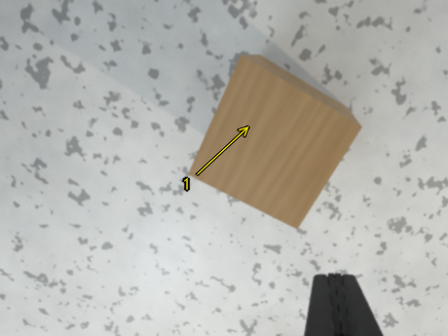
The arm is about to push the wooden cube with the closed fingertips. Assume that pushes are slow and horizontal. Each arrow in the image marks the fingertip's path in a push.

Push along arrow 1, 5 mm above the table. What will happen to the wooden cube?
It slides, and turns clockwise by about 30° (seen from above).
